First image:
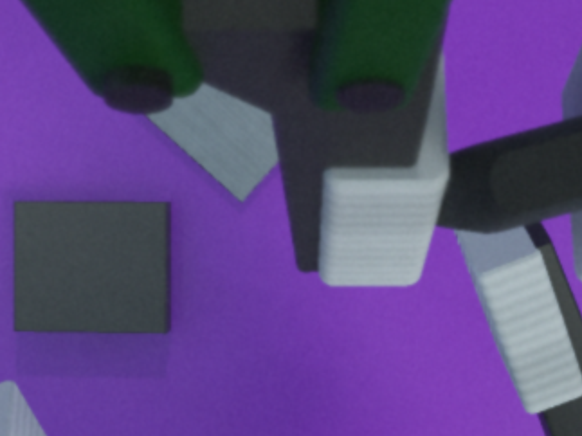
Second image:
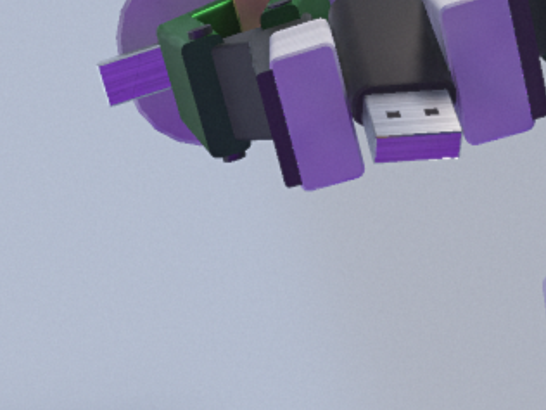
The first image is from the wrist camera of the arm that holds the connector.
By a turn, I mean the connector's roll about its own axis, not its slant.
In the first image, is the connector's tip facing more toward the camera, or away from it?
Away
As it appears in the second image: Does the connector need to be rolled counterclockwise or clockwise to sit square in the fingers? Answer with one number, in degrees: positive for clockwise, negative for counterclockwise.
-15
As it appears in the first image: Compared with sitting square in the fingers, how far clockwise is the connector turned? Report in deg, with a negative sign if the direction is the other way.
-15
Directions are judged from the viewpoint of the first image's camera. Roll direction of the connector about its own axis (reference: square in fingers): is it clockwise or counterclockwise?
Counterclockwise
